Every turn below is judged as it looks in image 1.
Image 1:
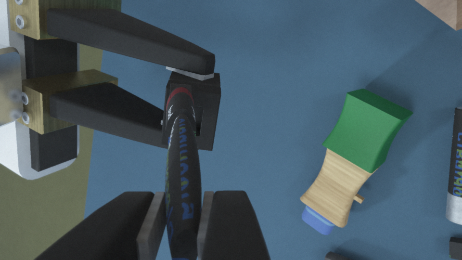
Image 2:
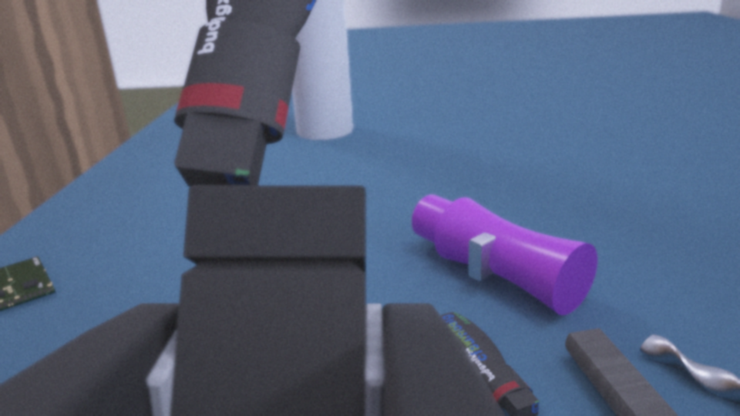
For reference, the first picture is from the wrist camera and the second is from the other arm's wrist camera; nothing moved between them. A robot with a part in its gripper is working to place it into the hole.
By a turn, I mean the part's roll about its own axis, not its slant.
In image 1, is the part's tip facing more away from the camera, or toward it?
Away

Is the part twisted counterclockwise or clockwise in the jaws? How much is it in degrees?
Clockwise, 9.6 degrees

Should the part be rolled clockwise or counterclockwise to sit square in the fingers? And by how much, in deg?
Counterclockwise, 9.6 degrees
